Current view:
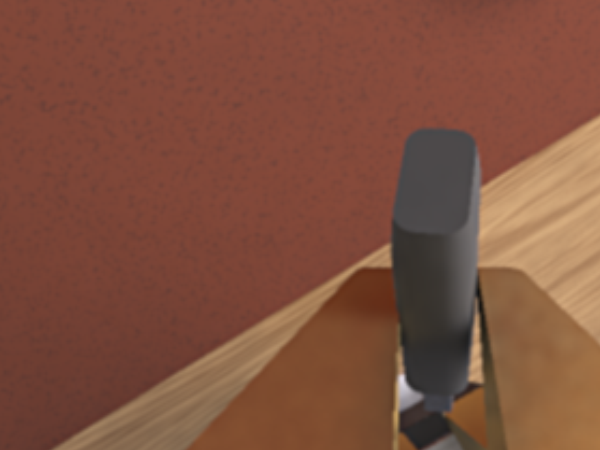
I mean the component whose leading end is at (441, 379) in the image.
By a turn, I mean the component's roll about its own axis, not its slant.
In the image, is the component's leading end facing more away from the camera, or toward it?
Away
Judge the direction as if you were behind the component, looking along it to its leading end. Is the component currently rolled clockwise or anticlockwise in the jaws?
Clockwise
